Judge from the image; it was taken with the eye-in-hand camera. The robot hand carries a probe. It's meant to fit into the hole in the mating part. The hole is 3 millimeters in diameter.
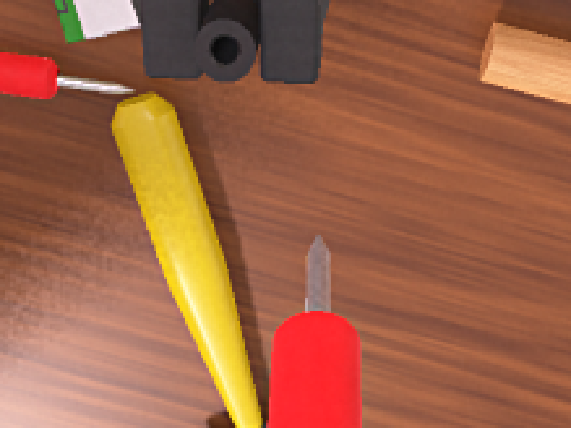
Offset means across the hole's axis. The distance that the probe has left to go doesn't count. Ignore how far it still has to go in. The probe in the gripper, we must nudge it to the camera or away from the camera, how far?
To the camera, 17.4 mm.
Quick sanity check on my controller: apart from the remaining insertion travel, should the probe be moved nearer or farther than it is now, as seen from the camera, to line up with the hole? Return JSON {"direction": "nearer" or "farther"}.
{"direction": "nearer"}
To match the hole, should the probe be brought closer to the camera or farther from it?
Closer
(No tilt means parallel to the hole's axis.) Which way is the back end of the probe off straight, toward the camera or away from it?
Away from the camera, by 14°.
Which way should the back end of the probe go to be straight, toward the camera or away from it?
Toward the camera, by 14°.
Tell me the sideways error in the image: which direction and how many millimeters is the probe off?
Right, 13.9 mm
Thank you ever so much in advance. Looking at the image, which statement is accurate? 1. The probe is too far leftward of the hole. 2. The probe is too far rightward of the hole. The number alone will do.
2
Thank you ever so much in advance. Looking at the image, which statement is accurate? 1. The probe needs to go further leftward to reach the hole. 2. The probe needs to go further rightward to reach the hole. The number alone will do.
1
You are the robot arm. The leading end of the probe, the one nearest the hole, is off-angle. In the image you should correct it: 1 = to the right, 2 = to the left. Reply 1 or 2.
1
